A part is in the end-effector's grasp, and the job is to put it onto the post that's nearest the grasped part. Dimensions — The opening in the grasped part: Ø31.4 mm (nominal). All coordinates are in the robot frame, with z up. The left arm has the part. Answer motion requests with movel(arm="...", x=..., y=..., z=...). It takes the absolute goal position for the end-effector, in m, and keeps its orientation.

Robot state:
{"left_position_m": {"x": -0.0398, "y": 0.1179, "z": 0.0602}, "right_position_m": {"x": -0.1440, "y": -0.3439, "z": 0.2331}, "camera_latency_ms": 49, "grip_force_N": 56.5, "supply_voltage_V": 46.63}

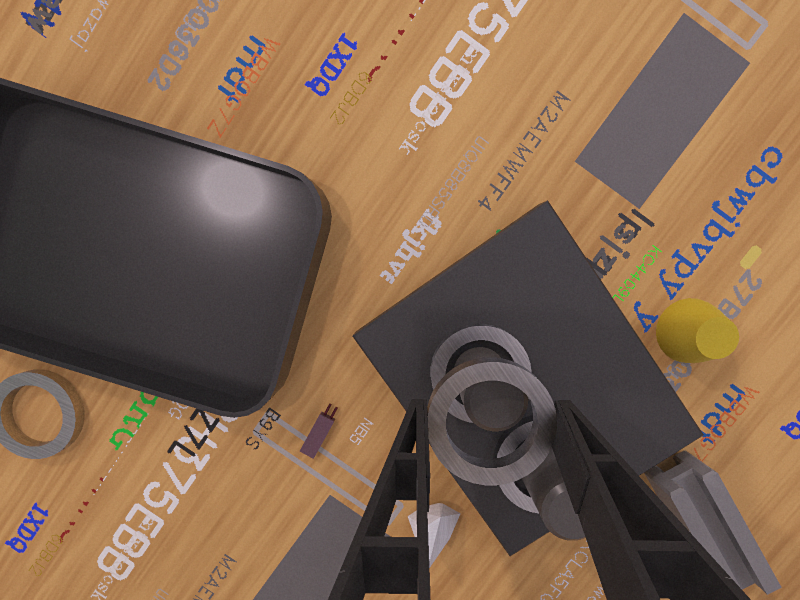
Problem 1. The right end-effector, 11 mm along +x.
movel(arm="right", x=-0.1330, y=-0.3439, z=0.2331)
